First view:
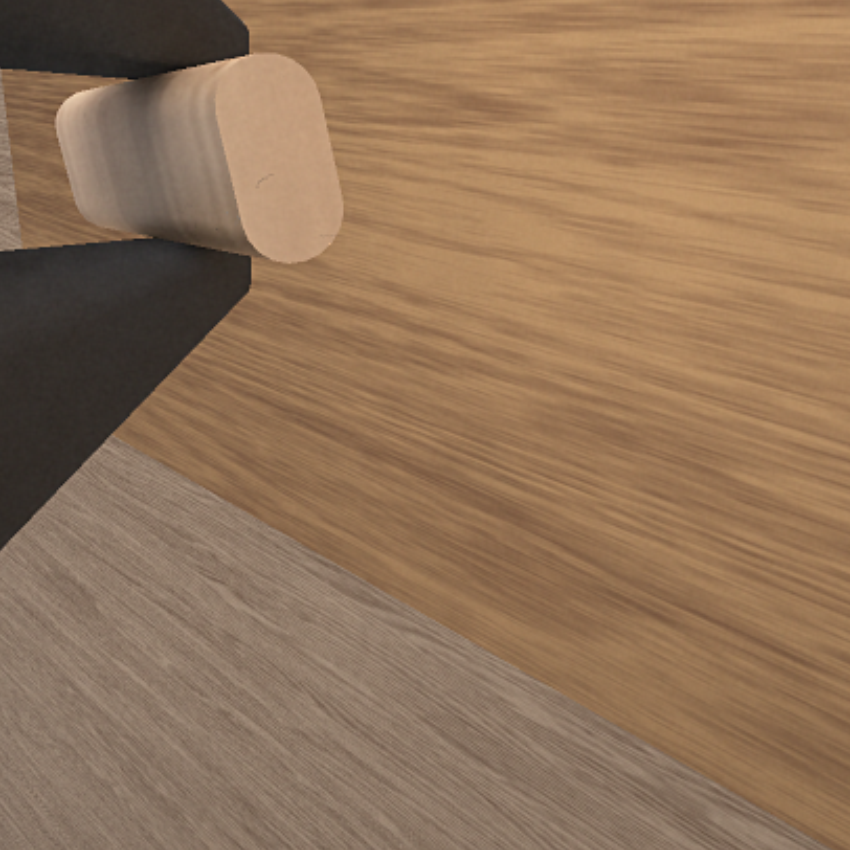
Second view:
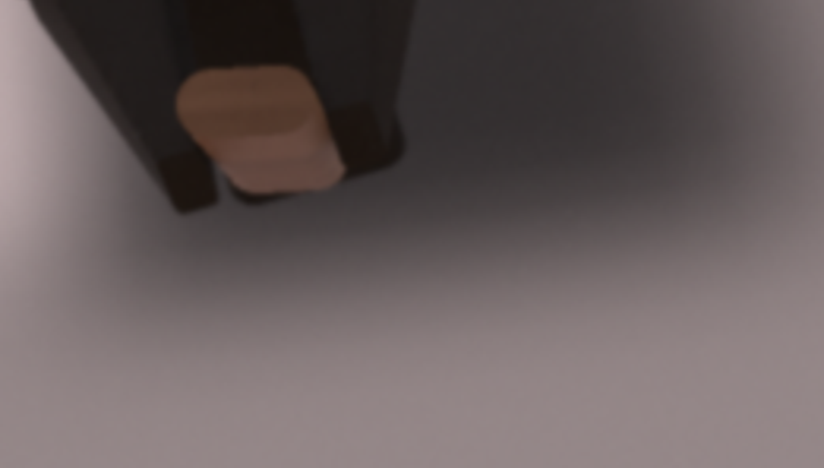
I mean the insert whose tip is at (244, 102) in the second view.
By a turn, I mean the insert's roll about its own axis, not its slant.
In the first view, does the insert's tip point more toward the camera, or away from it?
Away
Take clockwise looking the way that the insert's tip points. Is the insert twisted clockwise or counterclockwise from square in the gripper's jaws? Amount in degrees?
13 degrees counterclockwise
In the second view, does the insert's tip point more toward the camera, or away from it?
Toward
